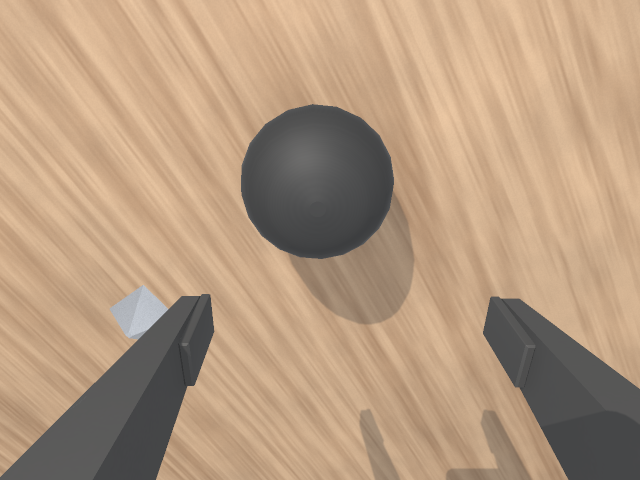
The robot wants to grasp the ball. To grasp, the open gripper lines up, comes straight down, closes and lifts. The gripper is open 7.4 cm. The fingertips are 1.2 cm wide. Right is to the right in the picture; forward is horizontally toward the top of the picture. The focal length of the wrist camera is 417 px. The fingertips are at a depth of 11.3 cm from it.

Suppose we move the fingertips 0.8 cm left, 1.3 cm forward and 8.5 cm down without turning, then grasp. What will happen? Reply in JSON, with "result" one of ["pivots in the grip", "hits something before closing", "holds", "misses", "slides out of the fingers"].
{"result": "holds"}

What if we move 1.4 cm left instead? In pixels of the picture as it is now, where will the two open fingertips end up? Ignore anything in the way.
(162, 312) and (436, 314)

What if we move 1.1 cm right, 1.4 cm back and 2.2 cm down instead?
(264, 311) and (486, 313)

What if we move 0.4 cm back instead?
(214, 325) and (483, 327)

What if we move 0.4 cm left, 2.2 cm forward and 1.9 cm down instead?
(205, 212) and (460, 214)

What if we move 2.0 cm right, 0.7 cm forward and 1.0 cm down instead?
(287, 273) and (545, 275)

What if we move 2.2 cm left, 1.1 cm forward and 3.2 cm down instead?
(164, 228) and (389, 231)

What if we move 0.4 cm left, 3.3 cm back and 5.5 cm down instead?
(240, 303) and (415, 304)
